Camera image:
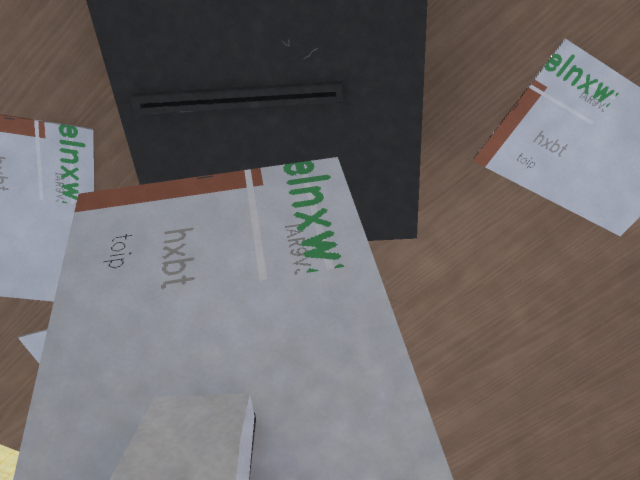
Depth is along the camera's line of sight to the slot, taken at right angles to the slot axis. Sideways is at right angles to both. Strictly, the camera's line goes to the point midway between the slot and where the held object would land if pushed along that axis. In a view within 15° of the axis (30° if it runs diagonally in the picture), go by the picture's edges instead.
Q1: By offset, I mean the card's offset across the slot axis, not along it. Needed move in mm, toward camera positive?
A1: -2 mm
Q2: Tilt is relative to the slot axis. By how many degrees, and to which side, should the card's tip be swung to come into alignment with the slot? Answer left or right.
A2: 11 degrees, right
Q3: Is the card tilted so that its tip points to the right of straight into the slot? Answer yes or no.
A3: no
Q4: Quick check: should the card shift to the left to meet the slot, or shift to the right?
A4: It should shift to the right.
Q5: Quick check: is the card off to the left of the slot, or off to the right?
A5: It's off to the left.
